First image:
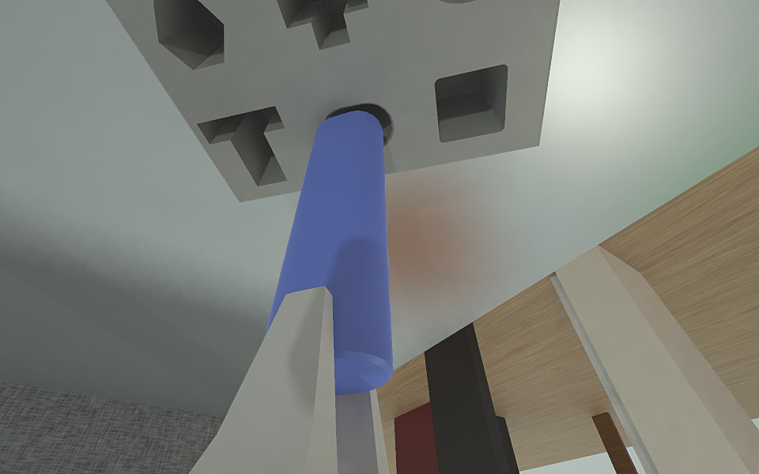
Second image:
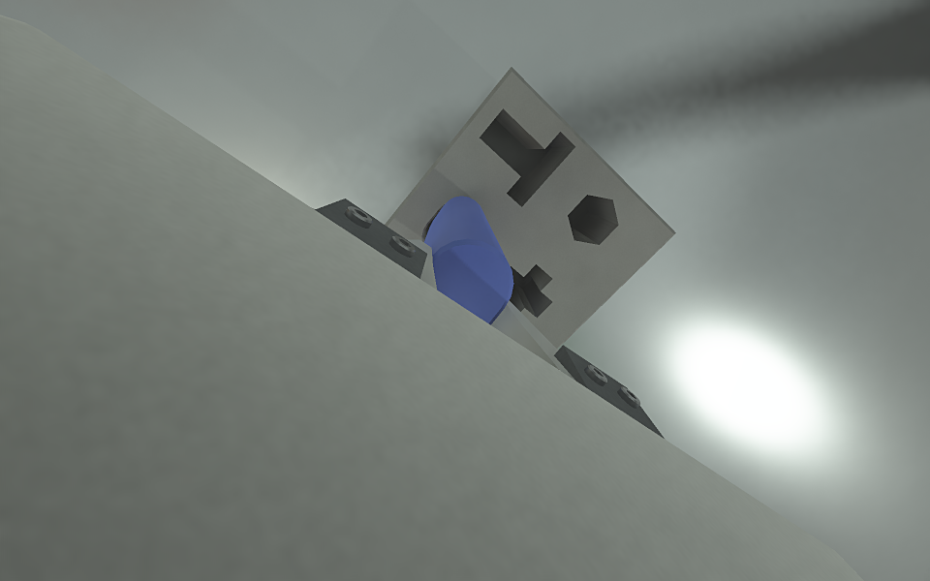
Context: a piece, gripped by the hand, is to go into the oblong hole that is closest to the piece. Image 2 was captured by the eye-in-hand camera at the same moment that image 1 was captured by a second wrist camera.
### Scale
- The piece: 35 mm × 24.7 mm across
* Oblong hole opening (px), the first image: (358, 130)
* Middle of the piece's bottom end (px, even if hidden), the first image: (349, 135)
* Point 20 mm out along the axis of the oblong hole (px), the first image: (357, 150)
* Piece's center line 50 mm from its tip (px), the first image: (342, 197)
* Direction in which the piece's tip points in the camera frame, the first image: [-0.01, -0.71, 0.70]
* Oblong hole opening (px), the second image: (451, 231)
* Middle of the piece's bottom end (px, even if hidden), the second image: (456, 225)
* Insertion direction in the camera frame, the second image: [-0.03, -0.32, 0.95]
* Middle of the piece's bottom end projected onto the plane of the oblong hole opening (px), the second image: (456, 224)
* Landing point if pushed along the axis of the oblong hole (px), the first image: (349, 132)

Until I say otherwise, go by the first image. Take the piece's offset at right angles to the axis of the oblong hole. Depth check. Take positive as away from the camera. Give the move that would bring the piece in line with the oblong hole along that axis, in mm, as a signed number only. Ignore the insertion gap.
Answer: -2

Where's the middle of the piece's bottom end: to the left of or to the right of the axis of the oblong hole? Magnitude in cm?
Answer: Left, 0.4 cm

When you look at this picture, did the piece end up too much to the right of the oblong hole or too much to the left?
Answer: left

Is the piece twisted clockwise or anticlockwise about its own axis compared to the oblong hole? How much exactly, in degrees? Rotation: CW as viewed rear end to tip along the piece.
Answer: Anticlockwise, 4.7°

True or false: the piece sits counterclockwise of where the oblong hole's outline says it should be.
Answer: True.
